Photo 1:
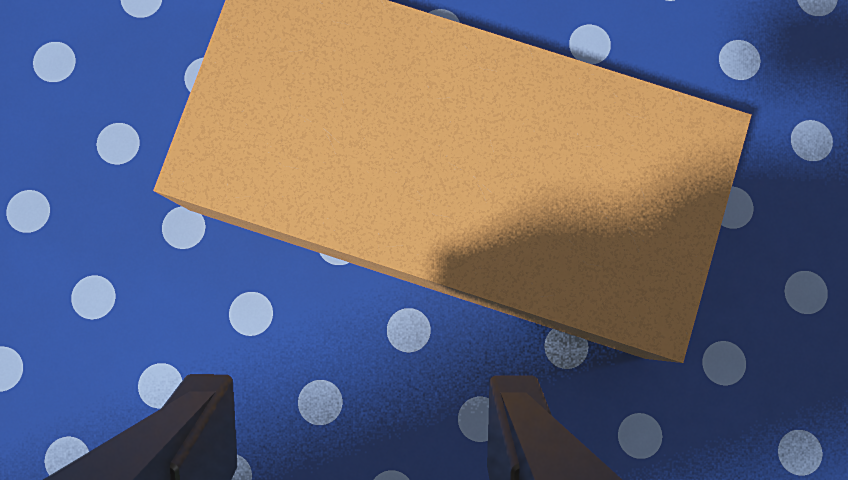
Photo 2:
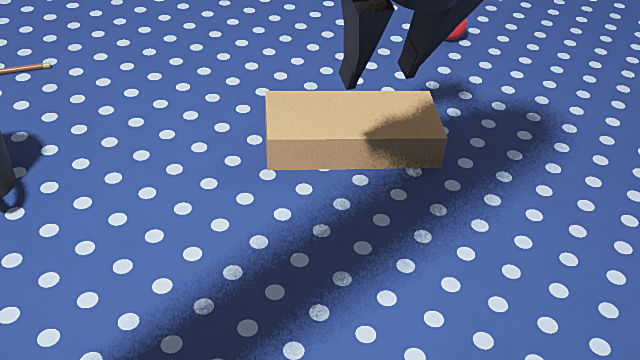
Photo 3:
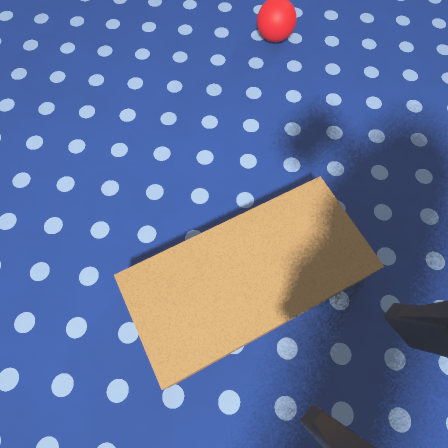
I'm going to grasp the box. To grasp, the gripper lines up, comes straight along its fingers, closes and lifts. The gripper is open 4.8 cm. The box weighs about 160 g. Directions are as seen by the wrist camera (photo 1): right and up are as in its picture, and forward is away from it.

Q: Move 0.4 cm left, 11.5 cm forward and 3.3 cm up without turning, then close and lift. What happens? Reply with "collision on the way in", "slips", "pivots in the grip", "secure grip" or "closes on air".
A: collision on the way in

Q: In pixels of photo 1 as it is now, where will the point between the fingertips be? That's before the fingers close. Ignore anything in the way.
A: (379, 246)

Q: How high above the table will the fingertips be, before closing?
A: 2.7 cm
